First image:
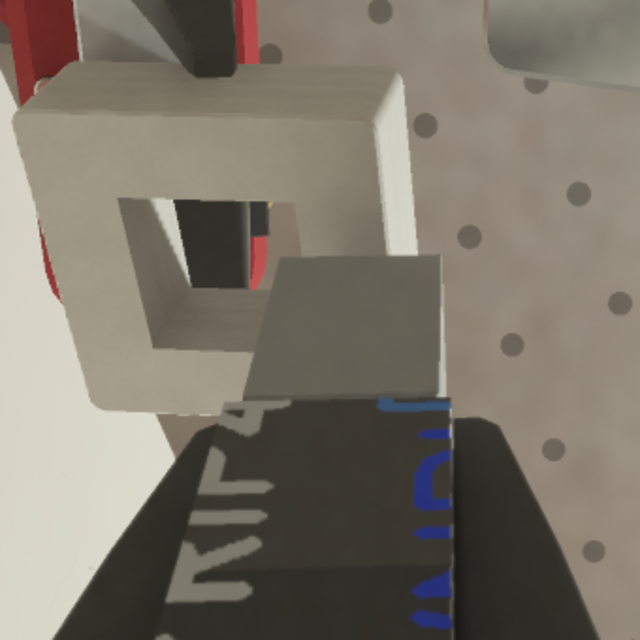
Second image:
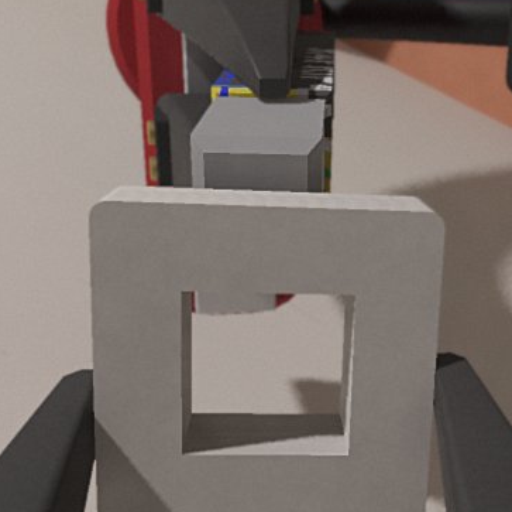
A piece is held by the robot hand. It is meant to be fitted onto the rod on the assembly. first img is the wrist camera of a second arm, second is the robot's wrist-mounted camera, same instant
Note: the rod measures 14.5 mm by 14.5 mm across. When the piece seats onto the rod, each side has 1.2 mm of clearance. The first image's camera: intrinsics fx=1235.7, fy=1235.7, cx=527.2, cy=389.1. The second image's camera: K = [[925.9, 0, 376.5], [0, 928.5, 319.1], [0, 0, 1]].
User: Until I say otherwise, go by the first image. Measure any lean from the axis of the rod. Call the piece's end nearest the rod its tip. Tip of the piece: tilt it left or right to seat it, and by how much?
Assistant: Right by 7°
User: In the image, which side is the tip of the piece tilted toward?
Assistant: Left
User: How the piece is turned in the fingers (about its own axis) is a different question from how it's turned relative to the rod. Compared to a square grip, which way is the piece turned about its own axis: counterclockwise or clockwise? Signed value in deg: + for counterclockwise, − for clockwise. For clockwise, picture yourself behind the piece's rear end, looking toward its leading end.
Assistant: -5
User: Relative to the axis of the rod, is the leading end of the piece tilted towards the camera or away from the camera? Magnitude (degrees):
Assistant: away, 6°
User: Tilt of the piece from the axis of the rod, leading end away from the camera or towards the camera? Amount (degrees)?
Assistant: away, 6°
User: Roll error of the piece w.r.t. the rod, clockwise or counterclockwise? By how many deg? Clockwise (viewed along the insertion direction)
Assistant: clockwise, 2°
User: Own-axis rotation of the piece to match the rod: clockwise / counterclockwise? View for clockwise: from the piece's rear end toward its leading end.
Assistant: counterclockwise
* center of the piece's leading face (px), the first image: [220, 279]
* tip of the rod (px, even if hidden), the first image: [367, 318]
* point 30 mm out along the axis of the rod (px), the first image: [382, 193]
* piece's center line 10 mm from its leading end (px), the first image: [249, 229]
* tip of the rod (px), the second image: [256, 203]
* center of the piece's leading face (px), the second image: [268, 342]
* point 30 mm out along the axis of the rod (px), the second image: [226, 308]
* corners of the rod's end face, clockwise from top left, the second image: [203, 152], [307, 154], [306, 252], [207, 251]
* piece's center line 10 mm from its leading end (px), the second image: [267, 369]
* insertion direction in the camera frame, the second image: [-0.04, -0.40, 0.92]
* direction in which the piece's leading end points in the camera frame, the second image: [-0.11, -0.25, 0.96]
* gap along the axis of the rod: 5.7 mm
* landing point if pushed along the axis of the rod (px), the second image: [271, 322]
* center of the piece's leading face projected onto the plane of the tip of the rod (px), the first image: [210, 306]
